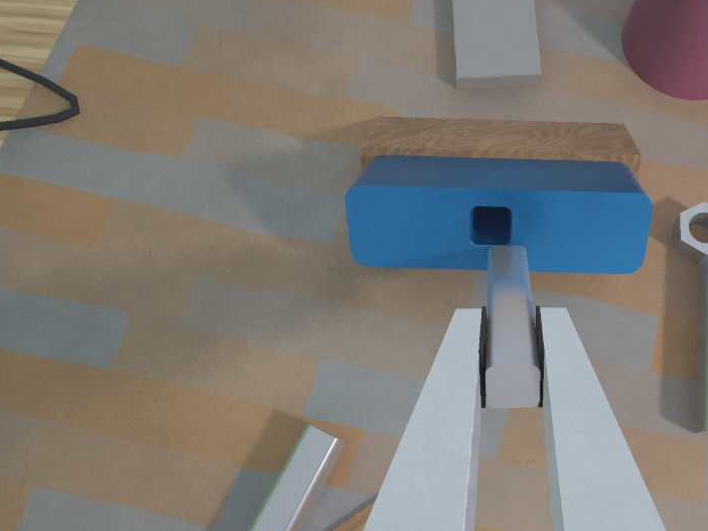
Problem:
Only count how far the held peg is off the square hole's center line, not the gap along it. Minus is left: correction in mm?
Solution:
-6 mm
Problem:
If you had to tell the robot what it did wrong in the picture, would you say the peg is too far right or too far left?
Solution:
I'd say it's too far right.
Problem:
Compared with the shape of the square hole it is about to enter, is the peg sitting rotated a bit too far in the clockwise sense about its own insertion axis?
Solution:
No
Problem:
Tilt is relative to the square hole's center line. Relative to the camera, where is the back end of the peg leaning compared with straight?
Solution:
Away from the camera
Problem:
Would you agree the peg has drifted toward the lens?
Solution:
No
